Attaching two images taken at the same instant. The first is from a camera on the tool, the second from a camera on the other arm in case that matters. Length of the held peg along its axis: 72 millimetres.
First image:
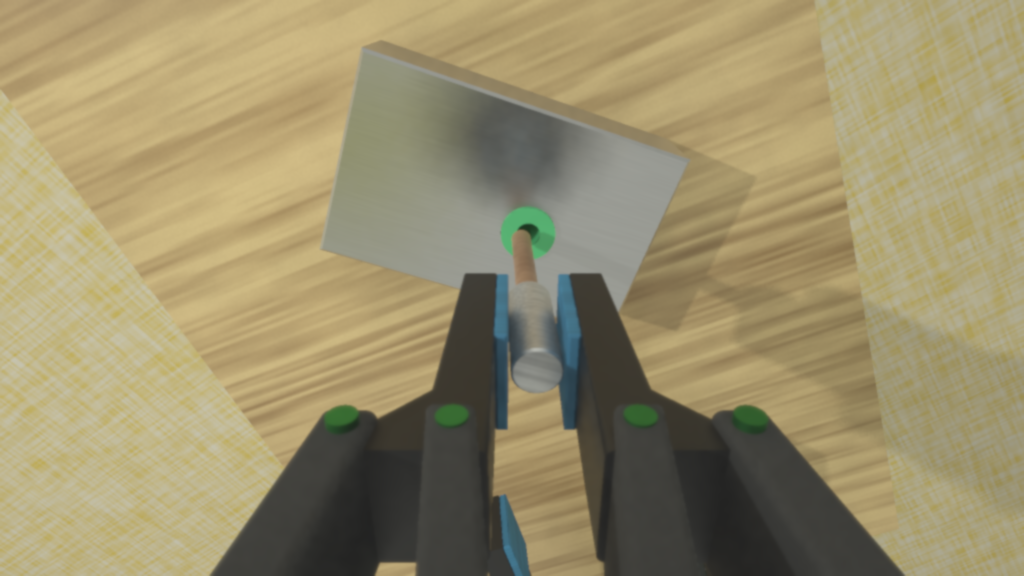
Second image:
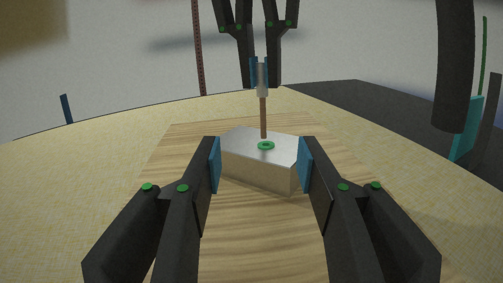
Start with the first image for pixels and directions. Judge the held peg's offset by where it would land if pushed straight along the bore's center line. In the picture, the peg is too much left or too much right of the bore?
Too much left
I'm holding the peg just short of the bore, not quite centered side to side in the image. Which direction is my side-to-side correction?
Rightward.
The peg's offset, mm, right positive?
-2.3 mm
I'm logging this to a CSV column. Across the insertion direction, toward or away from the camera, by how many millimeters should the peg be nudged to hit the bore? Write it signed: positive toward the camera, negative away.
-1.3
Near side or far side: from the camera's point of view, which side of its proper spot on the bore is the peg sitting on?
Near side
